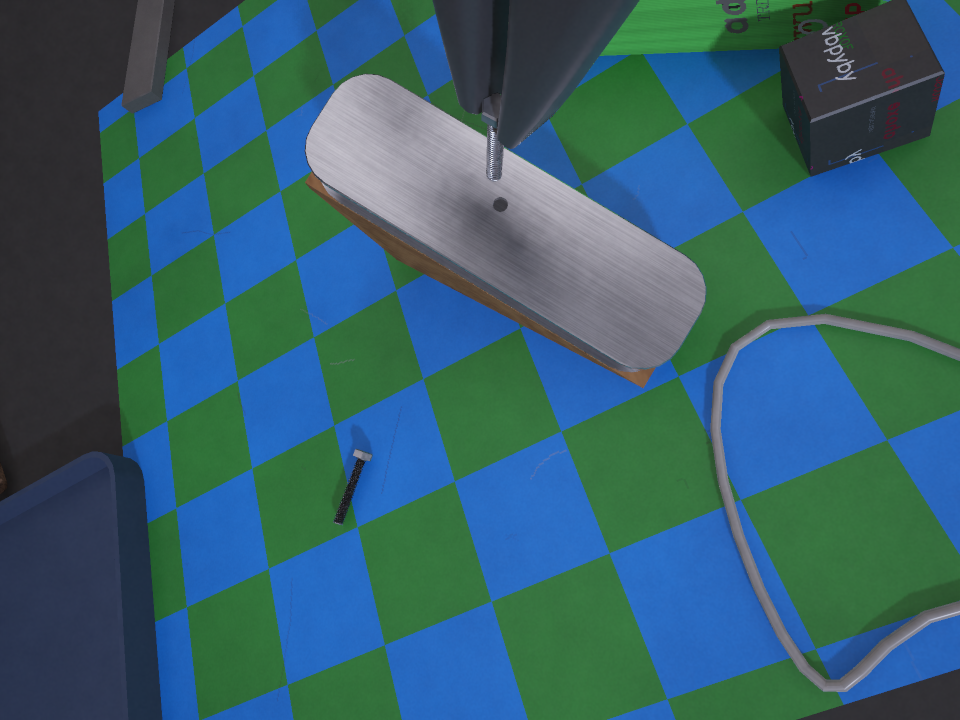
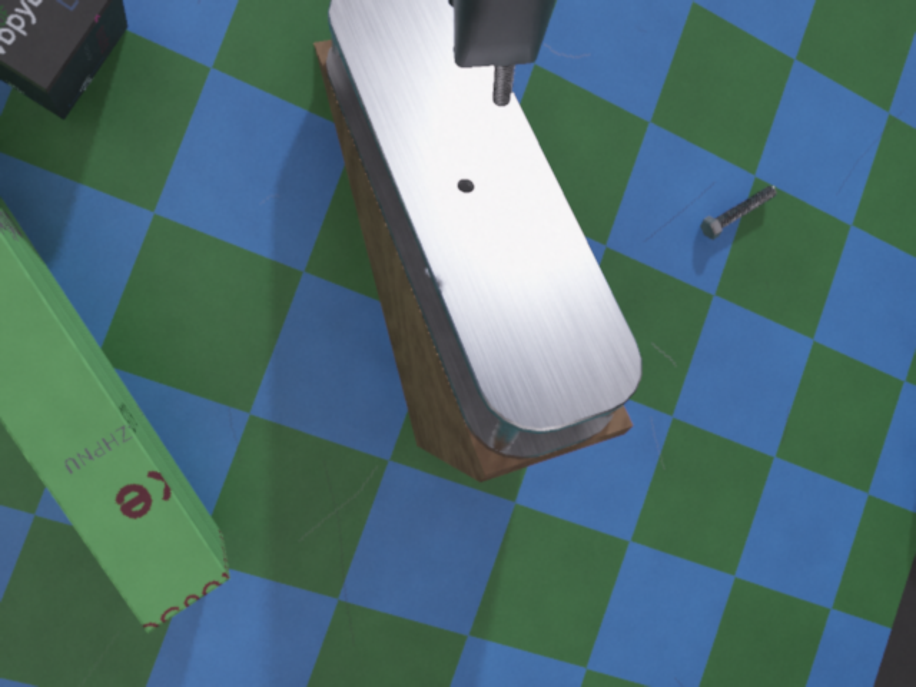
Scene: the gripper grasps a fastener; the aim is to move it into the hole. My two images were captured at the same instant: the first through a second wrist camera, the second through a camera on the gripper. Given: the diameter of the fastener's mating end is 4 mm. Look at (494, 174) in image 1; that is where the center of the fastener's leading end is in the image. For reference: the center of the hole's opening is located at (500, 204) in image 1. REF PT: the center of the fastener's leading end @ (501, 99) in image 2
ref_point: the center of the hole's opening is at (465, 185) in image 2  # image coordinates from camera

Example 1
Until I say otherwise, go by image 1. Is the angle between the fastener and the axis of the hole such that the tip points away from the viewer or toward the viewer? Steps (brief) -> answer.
If it were straight, the fastener would be seen about 19° from end-on
It's seen about 31° from end-on
Its tail end leans 31 - 19 = 12° away from the viewer, so its tip points toward the viewer
=> toward
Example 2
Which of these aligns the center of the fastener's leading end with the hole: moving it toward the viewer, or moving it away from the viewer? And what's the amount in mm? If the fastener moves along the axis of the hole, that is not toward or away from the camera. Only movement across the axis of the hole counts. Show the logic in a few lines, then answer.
Image 1: tip at (494, 174), hole at (500, 204)
Image 2: tip at (501, 99), hole at (465, 185)
Let g be the gap along the axis, d the offset away from image 1's camera, and s the offset to the right in image 1
s ≈ -1.9 mm
In image 1 it looks 7.0 mm out along the axis: 0.28 g + 0.96 d + 0.02 s = 7.0
In image 2 it looks 17.8 mm out along the axis: 0.6 g - 0.72 d + 0.35 s = 17.8
Solving: g = 29.3 mm, d = -1.2 mm
=> away, 1.2 mm
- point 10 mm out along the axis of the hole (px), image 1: (500, 193)
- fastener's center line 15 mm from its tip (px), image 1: (495, 138)
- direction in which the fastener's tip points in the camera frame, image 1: [0.00, 0.28, 0.96]
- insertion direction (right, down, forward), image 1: [0.02, 0.06, 1.00]
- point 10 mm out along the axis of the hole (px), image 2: (473, 158)
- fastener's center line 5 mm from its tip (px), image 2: (502, 84)
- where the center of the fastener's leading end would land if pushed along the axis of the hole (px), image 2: (475, 187)
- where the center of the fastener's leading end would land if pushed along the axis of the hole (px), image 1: (493, 208)
